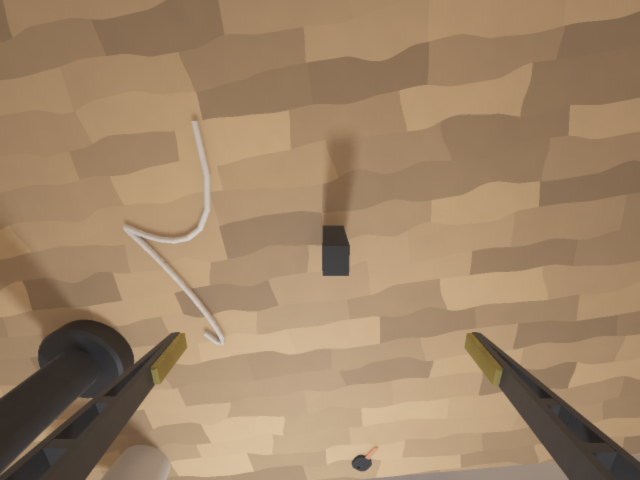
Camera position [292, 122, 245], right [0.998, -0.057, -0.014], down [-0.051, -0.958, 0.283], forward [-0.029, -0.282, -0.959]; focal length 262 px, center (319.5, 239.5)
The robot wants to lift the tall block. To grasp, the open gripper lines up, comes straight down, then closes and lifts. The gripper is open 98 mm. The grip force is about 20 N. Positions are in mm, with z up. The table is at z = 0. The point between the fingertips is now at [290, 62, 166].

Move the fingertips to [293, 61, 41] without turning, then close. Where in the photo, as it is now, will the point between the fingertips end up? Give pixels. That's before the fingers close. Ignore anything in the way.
[327, 241]

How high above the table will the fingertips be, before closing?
41 mm

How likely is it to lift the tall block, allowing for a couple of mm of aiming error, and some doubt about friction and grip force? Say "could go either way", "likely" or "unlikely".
likely

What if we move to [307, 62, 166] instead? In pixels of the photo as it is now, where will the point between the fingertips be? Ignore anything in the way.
[373, 337]

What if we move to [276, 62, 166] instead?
[286, 341]
